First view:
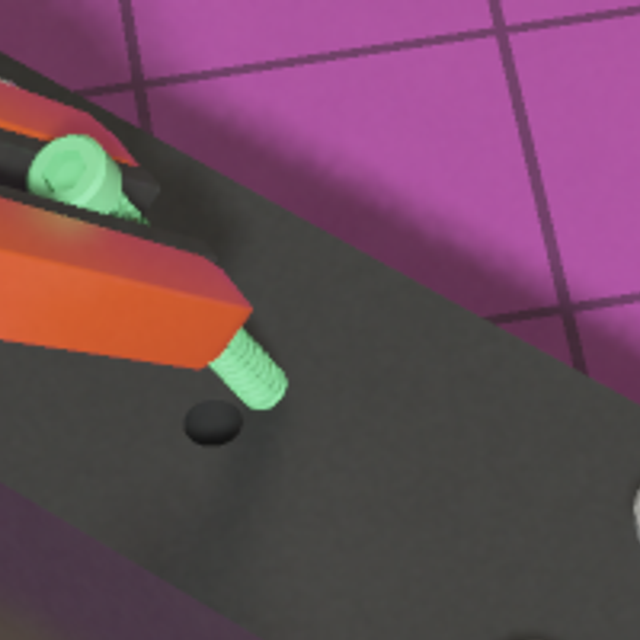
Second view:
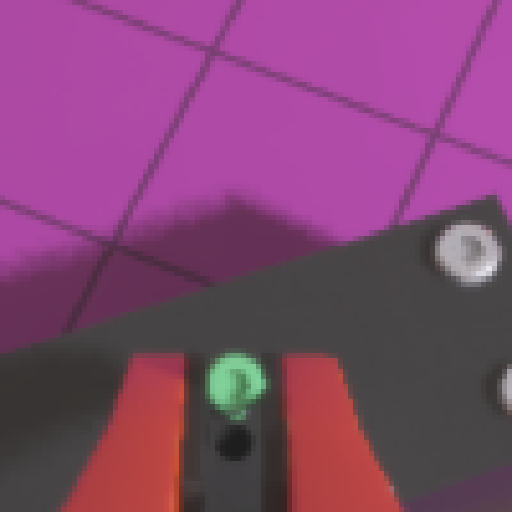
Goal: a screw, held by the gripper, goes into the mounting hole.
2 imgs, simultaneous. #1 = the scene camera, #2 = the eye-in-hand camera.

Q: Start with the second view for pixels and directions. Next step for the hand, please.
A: Tilt the screw's upper end 21° away from the camera, pivoting on its lower end. Move the screw 3.7 mm toward the camera. Then guide it straight in.
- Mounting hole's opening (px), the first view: [213, 423]
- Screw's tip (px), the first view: [264, 388]
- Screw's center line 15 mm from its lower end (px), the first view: [156, 271]
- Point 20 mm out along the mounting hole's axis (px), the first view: [170, 194]
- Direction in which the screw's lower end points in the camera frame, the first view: [0.31, 0.29, 0.91]
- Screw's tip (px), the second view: [233, 402]
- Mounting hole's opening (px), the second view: [233, 442]
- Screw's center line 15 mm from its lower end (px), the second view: [234, 392]
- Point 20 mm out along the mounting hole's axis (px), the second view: [236, 347]
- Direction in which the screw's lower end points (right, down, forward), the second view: [-0.01, 0.18, 0.98]
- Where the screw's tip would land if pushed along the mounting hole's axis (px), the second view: [233, 405]
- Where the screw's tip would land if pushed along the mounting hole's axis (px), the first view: [265, 395]

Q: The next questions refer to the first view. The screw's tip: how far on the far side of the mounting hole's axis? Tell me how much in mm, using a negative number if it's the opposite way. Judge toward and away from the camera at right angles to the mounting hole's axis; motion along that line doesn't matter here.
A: +1.5

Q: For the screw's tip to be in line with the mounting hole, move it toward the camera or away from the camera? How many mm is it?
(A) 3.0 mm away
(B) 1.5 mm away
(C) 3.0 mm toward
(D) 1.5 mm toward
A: D
